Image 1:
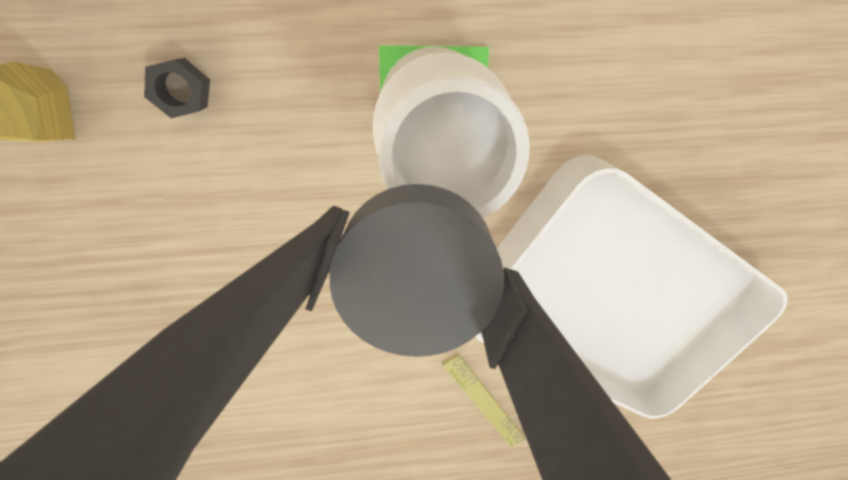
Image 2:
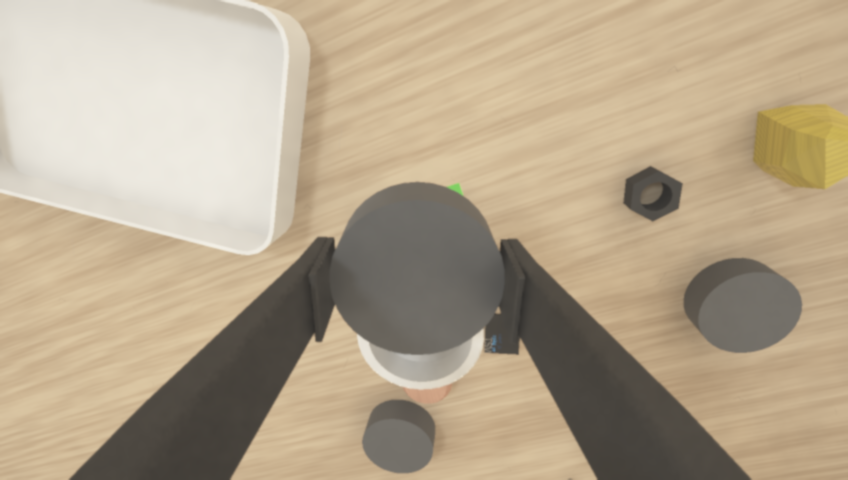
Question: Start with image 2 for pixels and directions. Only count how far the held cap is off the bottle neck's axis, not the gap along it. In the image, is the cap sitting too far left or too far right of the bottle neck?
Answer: Left
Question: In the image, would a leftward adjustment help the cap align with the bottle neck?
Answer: No
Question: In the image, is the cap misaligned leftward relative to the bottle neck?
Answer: Yes
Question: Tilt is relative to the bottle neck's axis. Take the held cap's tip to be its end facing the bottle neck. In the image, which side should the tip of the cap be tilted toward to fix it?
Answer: Right
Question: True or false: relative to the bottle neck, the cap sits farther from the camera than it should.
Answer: False
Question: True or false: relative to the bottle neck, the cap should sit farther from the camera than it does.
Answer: True
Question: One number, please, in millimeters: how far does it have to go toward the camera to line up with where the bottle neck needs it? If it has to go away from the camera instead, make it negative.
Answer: -37 mm
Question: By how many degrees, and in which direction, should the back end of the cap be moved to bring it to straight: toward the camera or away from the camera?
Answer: 2°, toward the camera
